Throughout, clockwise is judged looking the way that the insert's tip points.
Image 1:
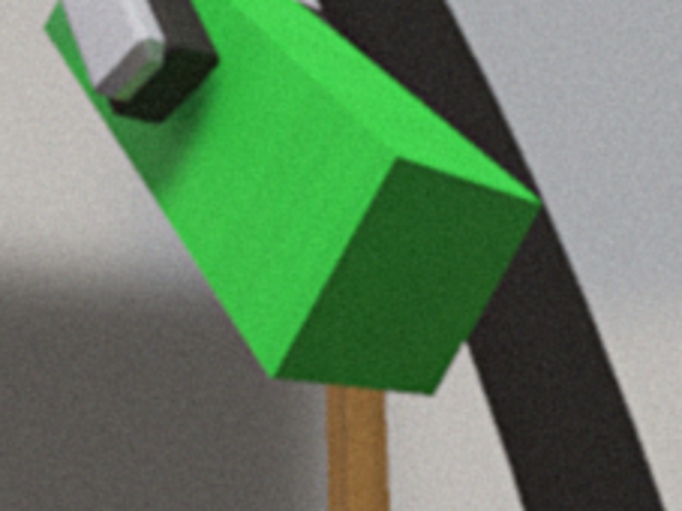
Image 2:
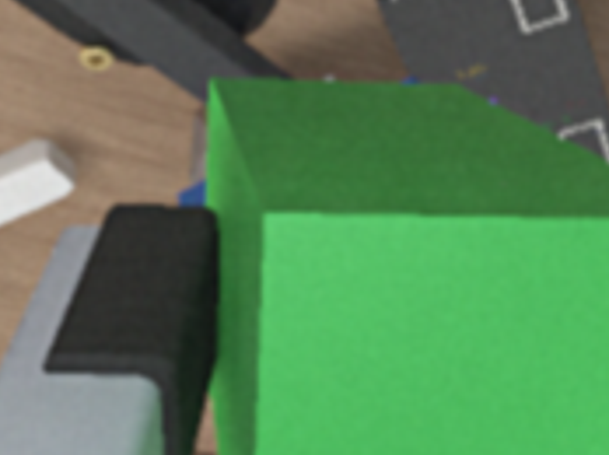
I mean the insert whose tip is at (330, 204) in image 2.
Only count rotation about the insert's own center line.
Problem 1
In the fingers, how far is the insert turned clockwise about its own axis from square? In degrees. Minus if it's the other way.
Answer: 1
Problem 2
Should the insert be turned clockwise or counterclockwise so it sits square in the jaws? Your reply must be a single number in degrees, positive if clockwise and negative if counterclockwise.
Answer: -1
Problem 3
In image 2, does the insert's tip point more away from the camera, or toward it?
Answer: away
